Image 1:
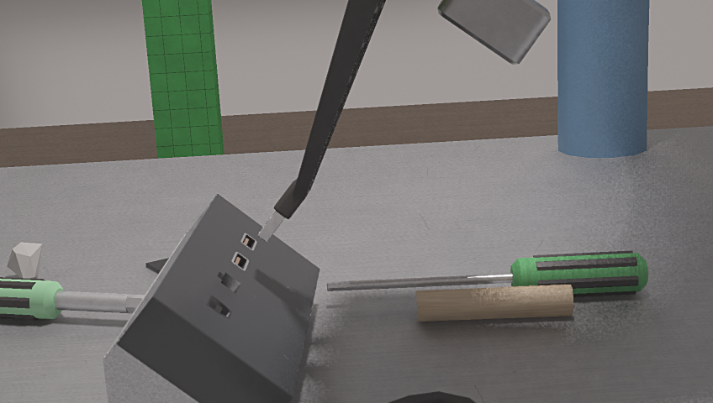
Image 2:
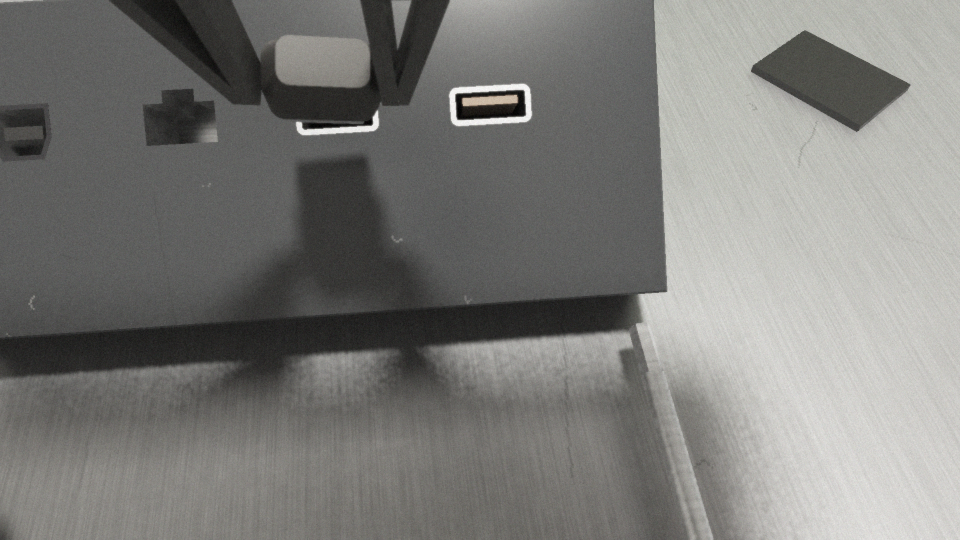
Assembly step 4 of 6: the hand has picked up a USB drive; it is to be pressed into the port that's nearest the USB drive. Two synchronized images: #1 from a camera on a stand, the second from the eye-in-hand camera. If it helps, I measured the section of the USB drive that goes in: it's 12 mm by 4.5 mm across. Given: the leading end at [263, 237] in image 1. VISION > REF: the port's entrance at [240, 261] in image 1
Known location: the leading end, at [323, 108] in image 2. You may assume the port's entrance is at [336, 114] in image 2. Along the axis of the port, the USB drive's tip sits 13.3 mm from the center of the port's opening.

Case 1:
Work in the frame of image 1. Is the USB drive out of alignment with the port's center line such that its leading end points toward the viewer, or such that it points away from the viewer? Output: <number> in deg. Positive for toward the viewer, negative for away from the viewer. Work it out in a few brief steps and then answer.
If it were straight, the USB drive would be seen about 73° from end-on
It's seen about 83° from end-on
Its back end leans 83 - 73 = 10° away from the viewer, so its leading end points toward the viewer
=> 10

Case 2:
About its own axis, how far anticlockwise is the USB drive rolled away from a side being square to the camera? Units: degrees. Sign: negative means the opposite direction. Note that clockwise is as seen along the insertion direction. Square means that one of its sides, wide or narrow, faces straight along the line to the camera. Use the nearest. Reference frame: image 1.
1

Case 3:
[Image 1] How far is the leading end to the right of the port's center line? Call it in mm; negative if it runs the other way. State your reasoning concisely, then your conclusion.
Leading end at [263, 237], port at [240, 261]
Gap along the axis ≈ 13.3 mm
Pushed straight in, it lands at [242, 262]
Its miss has a component of 3.2 px to the right
Scale that way ≈ 2.56 px/mm
Offset = 3.2 / 2.56 = 1.2 mm
=> 1.2
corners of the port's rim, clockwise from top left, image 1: [237, 252], [247, 259], [243, 269], [233, 262]
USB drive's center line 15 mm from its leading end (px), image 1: [286, 206]
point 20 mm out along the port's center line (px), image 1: [270, 222]
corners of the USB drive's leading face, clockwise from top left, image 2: [282, 91], [363, 95], [363, 124], [283, 122]
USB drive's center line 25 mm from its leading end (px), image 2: [323, 71]
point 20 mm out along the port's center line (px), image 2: [314, 91]
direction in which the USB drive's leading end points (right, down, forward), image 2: [-0.22, -0.05, 0.97]
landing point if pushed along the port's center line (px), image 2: [337, 121]
